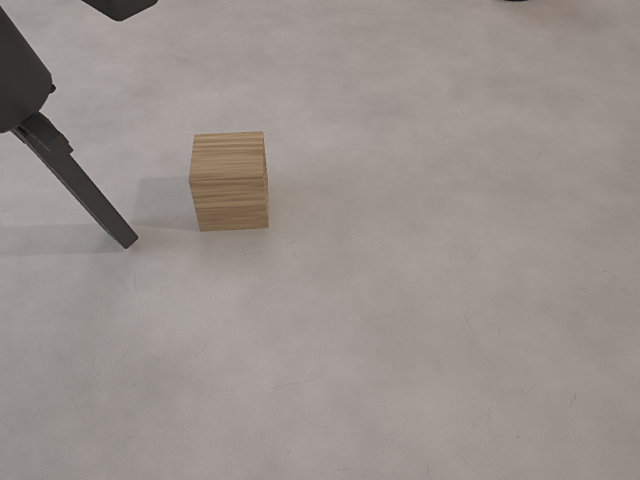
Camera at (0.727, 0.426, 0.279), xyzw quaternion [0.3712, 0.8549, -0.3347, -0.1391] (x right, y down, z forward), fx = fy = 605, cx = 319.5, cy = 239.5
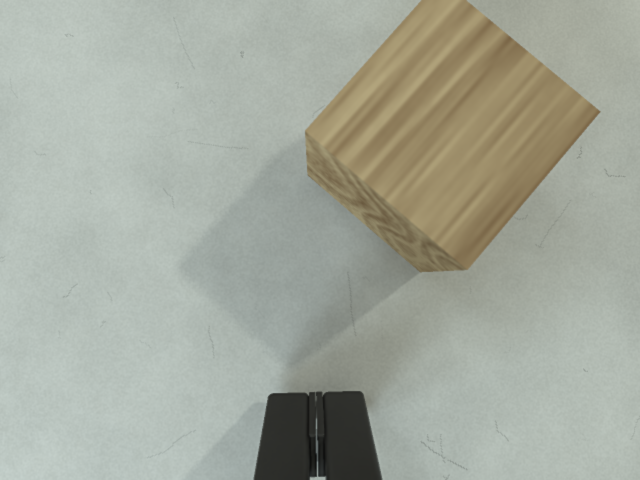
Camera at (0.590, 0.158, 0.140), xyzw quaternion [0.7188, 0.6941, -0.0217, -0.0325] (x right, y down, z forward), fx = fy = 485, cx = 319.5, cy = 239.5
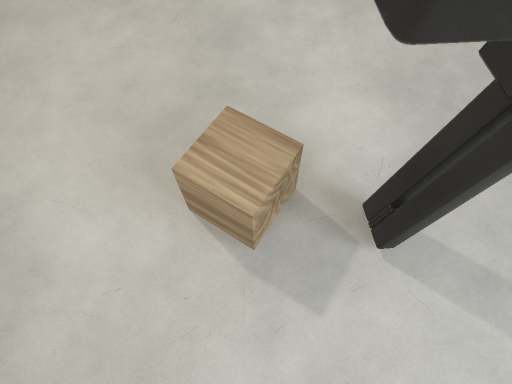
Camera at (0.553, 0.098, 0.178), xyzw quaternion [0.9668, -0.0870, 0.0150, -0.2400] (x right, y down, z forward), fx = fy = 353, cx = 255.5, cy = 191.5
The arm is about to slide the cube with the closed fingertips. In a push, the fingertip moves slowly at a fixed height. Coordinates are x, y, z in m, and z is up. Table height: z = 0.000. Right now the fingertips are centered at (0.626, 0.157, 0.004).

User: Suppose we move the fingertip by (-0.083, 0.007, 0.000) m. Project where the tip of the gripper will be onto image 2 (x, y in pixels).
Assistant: (331, 112)

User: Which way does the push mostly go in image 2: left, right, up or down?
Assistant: up

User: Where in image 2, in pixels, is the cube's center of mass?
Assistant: (428, 148)

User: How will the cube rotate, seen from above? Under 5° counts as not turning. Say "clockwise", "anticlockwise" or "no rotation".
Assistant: clockwise

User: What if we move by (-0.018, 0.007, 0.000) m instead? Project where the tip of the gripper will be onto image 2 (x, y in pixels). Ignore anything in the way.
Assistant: (339, 342)

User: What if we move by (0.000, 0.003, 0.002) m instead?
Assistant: (328, 411)
